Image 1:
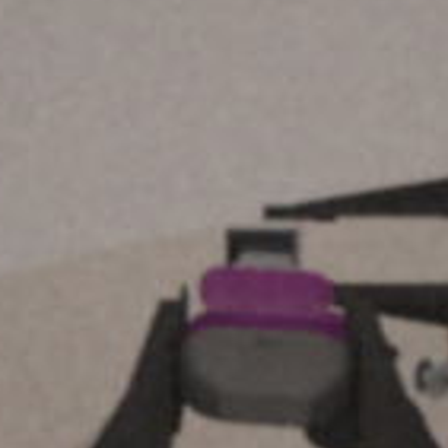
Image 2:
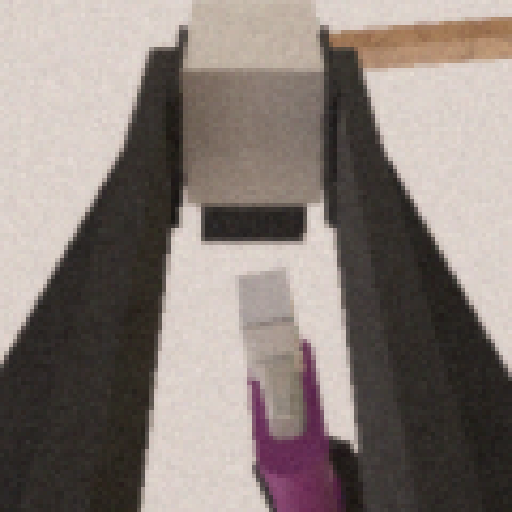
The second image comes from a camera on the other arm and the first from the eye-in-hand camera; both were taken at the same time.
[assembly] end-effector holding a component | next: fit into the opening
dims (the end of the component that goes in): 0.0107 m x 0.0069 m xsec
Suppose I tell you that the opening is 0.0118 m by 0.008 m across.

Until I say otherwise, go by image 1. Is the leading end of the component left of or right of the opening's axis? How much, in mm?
1.3 mm right
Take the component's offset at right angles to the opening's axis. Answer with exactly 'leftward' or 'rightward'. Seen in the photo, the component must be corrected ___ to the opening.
leftward
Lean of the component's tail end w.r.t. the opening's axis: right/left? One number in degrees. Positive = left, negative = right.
-1
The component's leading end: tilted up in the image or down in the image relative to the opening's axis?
Up
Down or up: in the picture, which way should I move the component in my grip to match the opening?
up
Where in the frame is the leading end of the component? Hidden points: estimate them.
(265, 268)
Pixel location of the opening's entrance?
(260, 256)
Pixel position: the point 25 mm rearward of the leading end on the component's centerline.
(265, 306)
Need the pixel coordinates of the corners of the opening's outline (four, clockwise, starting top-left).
(234, 239), (286, 239), (286, 274), (234, 274)
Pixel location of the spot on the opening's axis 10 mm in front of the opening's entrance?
(259, 260)
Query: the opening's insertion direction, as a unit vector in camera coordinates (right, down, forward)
[0.06, -0.06, 1.00]
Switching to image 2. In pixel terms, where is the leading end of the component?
(263, 295)
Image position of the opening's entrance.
(253, 204)
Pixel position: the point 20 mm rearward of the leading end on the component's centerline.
(289, 416)
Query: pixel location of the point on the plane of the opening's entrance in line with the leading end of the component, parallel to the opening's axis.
(264, 210)
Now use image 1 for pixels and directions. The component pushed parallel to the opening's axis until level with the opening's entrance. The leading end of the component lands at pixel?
(266, 262)
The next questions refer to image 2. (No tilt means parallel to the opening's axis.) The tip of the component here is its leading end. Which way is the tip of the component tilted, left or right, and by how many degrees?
Left, 10 degrees
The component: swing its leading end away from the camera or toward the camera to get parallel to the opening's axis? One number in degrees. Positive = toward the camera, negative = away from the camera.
1
